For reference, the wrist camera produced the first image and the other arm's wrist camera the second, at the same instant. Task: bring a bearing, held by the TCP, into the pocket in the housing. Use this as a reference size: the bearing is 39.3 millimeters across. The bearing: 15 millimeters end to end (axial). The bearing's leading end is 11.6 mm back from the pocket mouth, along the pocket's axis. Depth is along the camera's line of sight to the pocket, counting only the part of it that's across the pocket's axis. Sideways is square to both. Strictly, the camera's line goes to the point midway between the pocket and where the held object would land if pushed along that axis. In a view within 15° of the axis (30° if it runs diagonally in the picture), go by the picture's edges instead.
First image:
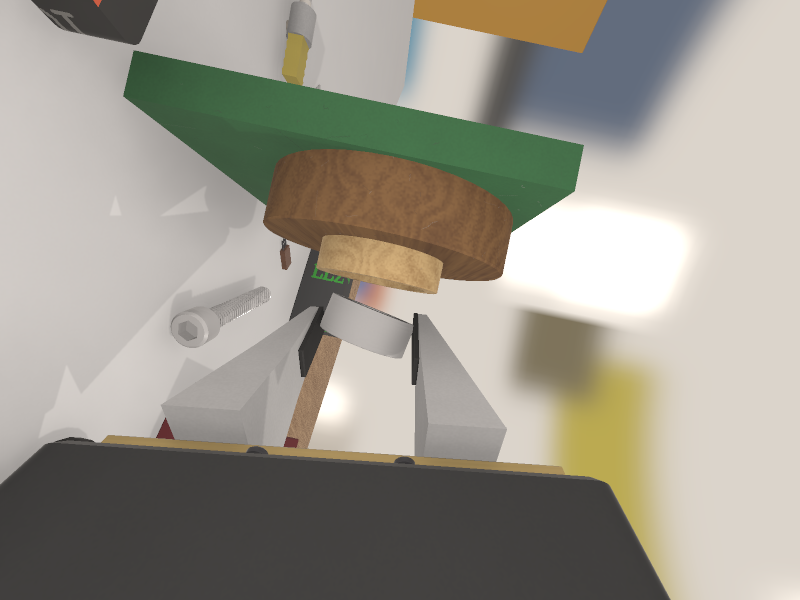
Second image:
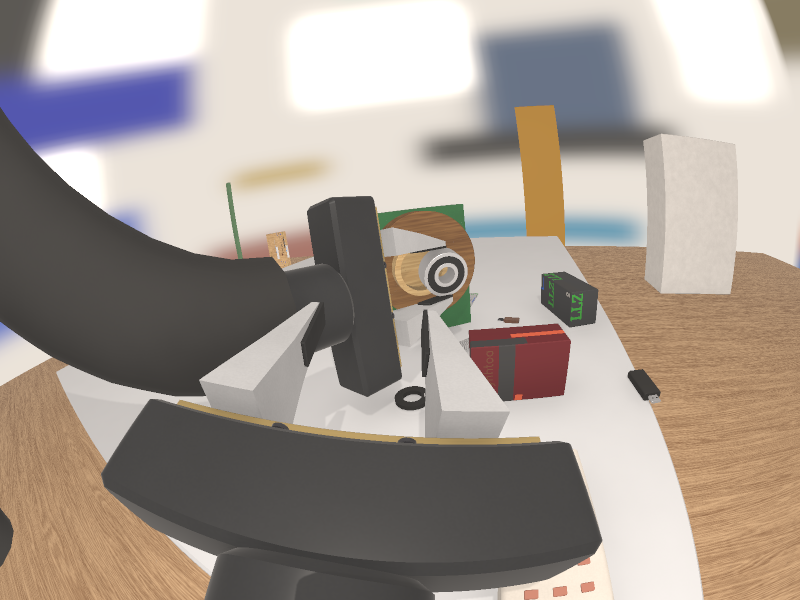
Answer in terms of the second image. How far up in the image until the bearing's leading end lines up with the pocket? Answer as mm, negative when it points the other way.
-7.5
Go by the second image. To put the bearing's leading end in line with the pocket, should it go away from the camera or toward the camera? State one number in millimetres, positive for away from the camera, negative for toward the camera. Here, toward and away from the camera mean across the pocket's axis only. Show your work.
The second image: leading end at (439, 268), pocket at (422, 269)
The first image: leading end at (374, 309), pocket at (377, 281)
Let g be the gap along the axis, d the offset away from the second image's camera, and s the offset downward in the second image
s ≈ -7.5 mm
In the second image it looks 13.3 mm out along the axis: 0.36 g + 0.93 d + 0.03 s = 13.3
In the first image it looks 12.4 mm out along the axis: 1.0 g + 0.05 d - 0.03 s = 12.4
Solving: g = 11.7 mm, d = 10.0 mm
So: -10.0
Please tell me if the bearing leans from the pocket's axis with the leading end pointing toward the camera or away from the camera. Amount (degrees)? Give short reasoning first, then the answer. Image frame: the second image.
Leading end at (439, 268)
10 mm back along its center line: (444, 272)
If it were straight, that would be at (444, 270)
The difference has a component of 1.0 px away from the camera
At about 1.07 px/mm, that's 1.0 / 1.07 = 0.9 mm
Its tail end leans asin(0.9 / 10) = 5° that way, so its leading end points toward the camera
So: 5° toward
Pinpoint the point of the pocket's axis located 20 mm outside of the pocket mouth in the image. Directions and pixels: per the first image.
(367, 329)
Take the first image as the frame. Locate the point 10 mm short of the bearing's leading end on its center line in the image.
(365, 330)
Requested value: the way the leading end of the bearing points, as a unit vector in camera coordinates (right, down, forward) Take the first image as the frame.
[0.38, -0.93, 0.03]
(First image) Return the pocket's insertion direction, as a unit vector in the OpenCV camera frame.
[0.21, -0.98, 0.02]
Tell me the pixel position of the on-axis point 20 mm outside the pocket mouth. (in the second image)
(429, 273)
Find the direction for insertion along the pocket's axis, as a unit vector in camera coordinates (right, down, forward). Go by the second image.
[-0.26, -0.26, 0.93]
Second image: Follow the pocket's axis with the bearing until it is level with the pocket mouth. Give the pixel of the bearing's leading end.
(435, 266)
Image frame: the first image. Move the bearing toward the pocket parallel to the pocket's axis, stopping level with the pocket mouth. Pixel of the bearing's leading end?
(379, 284)
